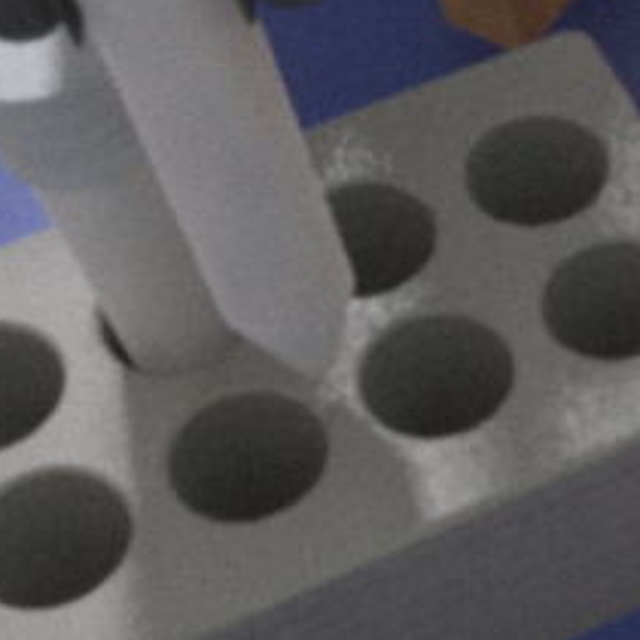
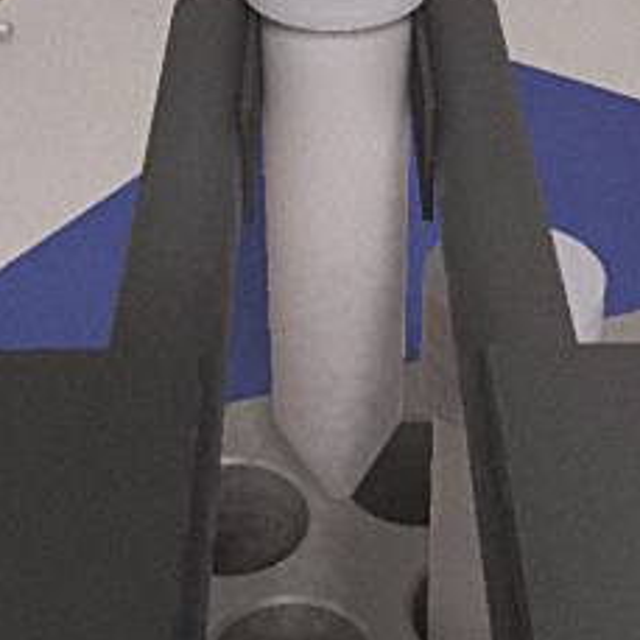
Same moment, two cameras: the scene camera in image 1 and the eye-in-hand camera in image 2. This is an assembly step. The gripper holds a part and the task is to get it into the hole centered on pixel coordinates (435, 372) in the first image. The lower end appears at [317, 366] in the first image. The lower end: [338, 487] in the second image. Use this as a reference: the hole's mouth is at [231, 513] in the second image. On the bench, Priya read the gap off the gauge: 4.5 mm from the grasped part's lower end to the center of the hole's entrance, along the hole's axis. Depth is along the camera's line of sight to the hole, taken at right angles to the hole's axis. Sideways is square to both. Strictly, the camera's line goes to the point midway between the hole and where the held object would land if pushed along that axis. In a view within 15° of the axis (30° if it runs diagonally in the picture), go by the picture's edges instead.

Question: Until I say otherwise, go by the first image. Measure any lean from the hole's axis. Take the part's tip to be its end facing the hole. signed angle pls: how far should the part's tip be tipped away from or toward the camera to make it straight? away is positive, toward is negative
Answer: +4°
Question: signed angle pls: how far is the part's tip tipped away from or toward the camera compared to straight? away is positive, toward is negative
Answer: -4°
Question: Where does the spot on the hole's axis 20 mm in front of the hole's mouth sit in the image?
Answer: [400, 273]
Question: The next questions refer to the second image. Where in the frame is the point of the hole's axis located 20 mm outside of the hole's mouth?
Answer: [225, 389]
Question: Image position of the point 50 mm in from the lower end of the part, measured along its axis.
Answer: [336, 162]
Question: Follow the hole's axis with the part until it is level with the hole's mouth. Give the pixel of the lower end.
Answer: [338, 514]
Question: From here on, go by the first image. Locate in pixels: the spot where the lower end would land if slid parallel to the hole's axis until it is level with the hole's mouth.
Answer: [327, 387]
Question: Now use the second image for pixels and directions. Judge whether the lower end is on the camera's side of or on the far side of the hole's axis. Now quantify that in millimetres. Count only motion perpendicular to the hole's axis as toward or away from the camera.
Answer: camera's side, 1 mm
